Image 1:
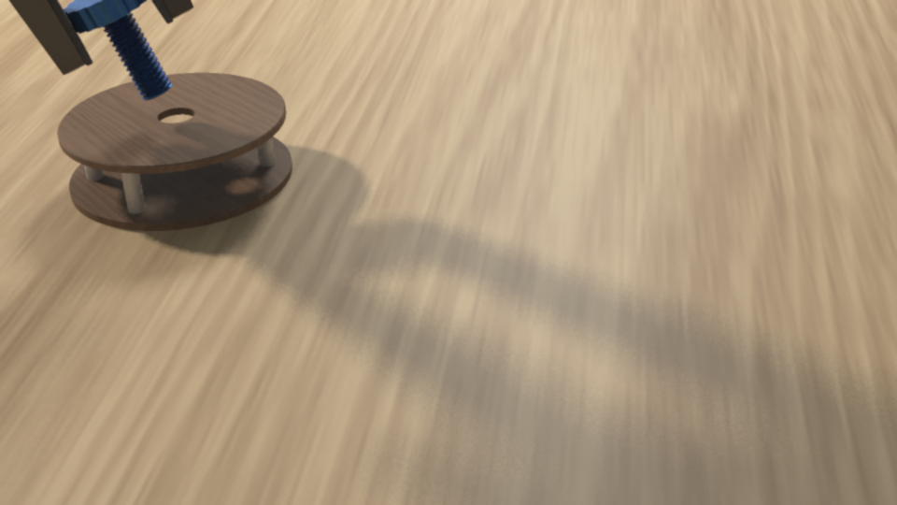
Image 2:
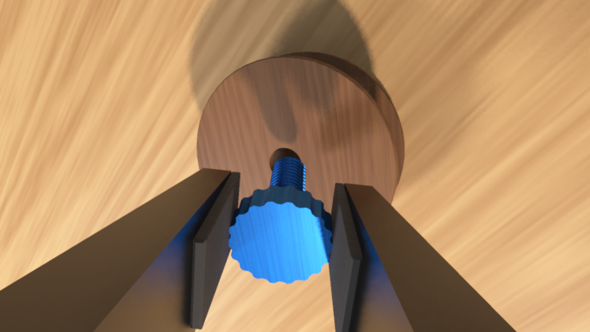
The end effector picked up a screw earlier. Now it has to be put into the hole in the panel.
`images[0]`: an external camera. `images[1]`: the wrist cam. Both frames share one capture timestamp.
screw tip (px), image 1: (157, 92)
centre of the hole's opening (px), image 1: (176, 115)
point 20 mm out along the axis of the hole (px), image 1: (165, 52)
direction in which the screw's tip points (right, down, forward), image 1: [0.38, 0.80, 0.46]
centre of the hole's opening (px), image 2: (285, 164)
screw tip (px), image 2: (289, 170)
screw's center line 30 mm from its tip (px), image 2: (281, 237)
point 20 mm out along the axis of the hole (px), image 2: (259, 187)
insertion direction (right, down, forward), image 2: [0.34, -0.31, 0.89]
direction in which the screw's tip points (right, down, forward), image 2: [0.05, -0.50, 0.86]
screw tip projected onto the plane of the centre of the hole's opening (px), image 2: (299, 161)
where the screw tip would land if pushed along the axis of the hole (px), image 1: (162, 120)

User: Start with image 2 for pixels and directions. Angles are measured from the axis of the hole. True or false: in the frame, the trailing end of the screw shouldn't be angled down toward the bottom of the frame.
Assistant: True

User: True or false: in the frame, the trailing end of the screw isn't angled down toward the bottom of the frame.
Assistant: False

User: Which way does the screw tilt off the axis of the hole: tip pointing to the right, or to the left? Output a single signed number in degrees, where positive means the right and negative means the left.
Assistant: -16.9

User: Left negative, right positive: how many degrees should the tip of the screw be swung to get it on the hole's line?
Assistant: 16.9°

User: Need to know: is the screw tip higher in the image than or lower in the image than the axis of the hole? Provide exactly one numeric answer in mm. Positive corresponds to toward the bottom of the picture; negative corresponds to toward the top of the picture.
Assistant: -1.6

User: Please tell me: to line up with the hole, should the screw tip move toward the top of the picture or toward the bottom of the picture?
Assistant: down

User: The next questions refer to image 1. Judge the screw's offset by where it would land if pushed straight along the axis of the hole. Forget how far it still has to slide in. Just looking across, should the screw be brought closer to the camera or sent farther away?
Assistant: farther away

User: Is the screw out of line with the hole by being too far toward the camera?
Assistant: Yes
